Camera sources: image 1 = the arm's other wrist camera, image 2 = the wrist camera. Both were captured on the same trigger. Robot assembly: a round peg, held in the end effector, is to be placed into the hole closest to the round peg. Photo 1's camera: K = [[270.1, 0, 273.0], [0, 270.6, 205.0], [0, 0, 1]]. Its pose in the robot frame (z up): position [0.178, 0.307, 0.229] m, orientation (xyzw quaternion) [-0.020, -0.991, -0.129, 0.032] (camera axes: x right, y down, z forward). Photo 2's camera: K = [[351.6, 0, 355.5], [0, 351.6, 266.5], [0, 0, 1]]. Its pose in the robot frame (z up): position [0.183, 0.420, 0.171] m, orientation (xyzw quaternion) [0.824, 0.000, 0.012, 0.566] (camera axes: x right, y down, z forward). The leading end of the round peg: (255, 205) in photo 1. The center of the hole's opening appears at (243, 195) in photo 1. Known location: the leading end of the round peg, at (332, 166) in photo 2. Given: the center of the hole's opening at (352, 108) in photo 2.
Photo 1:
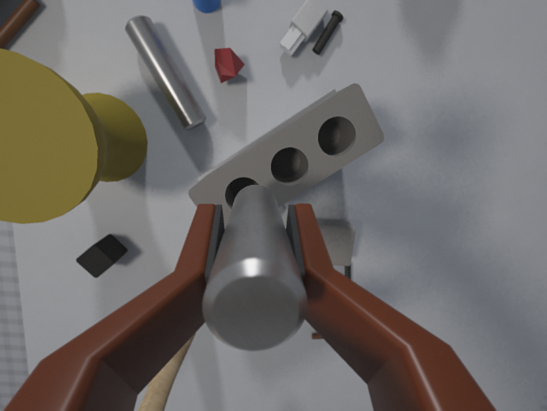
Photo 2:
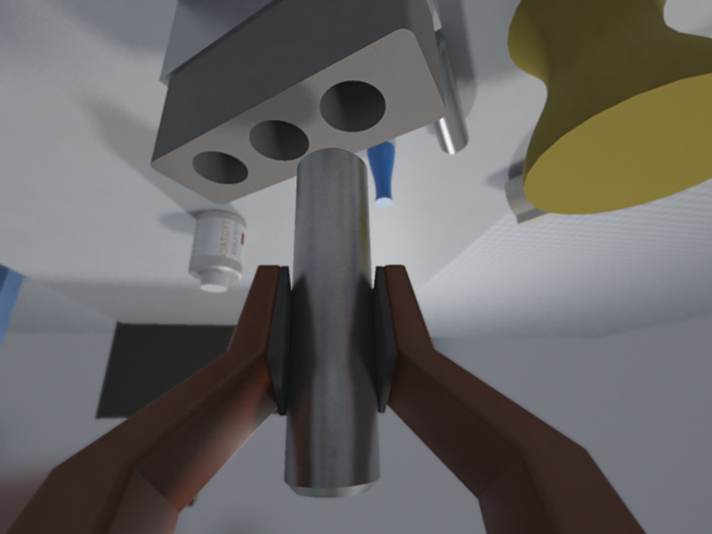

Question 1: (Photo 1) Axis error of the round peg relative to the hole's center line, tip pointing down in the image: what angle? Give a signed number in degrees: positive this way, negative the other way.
0
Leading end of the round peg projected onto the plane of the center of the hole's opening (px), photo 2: (332, 108)
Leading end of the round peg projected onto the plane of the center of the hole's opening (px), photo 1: (255, 195)
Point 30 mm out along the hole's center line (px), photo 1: (241, 211)
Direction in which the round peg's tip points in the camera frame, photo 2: [-0.02, -0.93, 0.36]
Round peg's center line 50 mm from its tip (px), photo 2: (332, 349)
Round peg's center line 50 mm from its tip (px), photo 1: (255, 250)
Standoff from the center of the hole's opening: 20.8 mm
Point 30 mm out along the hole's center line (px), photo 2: (354, 194)
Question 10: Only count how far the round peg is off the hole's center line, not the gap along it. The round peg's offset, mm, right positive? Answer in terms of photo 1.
6.0 mm
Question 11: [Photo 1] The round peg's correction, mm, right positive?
-6.0 mm
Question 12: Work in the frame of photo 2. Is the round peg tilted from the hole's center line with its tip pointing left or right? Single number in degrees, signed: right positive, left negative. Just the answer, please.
0
